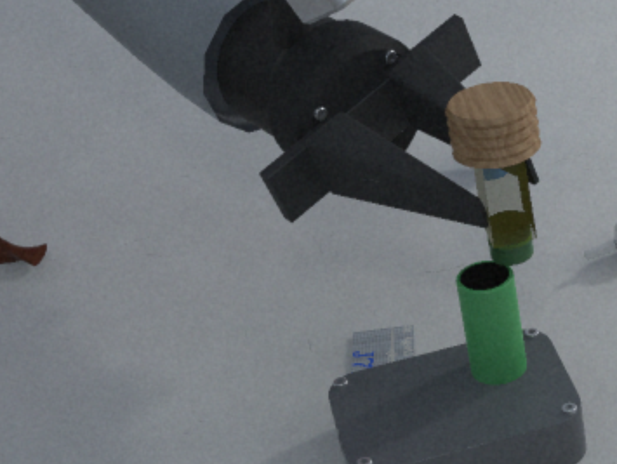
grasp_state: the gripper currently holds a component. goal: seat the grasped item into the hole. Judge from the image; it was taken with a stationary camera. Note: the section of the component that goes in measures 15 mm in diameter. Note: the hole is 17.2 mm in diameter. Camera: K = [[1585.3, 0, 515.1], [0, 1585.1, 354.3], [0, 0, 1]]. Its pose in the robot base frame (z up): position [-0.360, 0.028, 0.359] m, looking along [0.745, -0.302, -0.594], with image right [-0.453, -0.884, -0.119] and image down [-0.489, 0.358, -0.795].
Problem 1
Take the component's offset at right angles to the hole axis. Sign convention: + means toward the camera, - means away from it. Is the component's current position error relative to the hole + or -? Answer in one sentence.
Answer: The error is -.
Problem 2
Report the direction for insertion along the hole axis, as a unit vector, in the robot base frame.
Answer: [0.00, 0.00, -1.00]
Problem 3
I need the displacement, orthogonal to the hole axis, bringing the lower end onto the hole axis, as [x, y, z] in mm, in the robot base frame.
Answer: [-1.4, 11.9, 0.0]
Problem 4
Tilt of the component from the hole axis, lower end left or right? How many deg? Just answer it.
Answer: 0°
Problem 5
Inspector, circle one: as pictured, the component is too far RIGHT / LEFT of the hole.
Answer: Right
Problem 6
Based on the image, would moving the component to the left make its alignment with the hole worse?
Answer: No
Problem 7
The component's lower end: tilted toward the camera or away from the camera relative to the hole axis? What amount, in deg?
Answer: Toward, 2°
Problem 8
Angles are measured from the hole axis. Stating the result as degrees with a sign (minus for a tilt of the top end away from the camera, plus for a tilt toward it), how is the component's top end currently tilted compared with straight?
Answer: -2°
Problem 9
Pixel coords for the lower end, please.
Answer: (512, 254)
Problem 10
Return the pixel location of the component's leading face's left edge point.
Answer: (491, 257)
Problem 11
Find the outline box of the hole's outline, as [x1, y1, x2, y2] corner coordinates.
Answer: [459, 261, 509, 290]
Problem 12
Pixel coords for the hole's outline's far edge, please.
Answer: (482, 262)
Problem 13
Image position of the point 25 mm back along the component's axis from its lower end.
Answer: (502, 190)
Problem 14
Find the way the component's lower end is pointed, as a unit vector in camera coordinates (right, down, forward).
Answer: [0.12, 0.82, 0.56]
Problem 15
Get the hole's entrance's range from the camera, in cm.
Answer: 54.1 cm
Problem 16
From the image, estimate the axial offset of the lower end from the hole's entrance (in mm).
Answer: 3.2 mm
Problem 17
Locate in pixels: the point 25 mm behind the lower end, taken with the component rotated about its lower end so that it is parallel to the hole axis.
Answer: (503, 192)
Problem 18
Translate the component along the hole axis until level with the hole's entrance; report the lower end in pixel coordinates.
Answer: (513, 262)
